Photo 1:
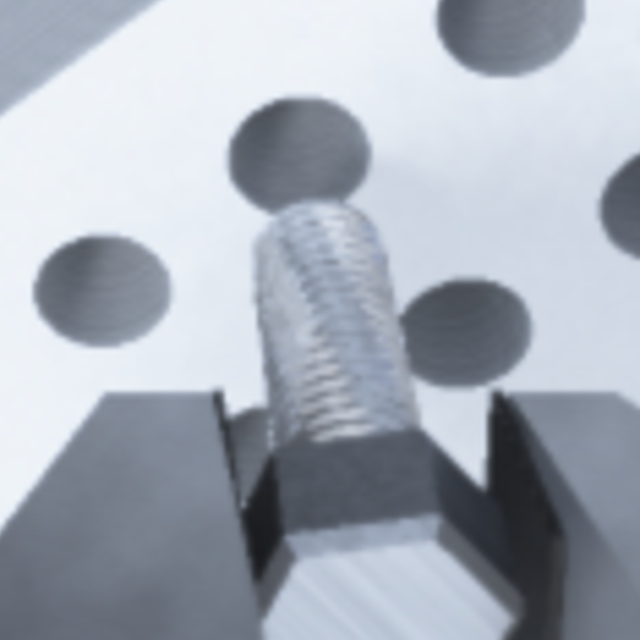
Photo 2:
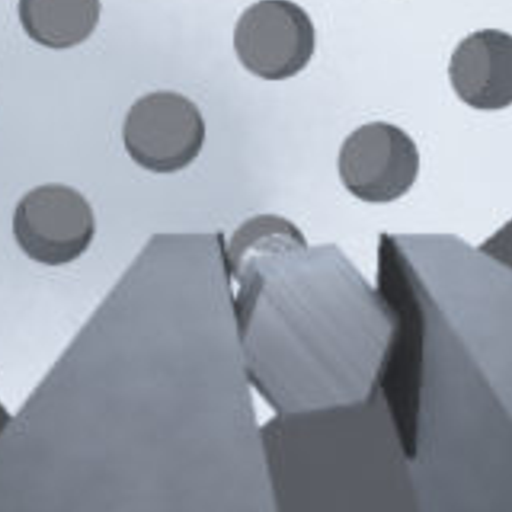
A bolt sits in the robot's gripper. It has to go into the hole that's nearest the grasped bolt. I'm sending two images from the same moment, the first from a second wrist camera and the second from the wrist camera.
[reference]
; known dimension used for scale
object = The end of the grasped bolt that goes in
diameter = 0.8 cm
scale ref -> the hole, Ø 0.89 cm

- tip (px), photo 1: [316, 253]
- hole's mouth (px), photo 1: [299, 157]
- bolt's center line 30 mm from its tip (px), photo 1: [376, 622]
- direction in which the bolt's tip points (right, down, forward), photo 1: [0.00, -0.53, 0.85]
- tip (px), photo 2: [275, 271]
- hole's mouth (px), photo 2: [267, 255]
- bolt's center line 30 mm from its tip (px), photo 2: [313, 338]
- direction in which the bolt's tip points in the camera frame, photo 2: [0.00, -0.04, 1.00]
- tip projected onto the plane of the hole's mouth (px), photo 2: [266, 255]
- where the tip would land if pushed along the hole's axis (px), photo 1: [302, 157]
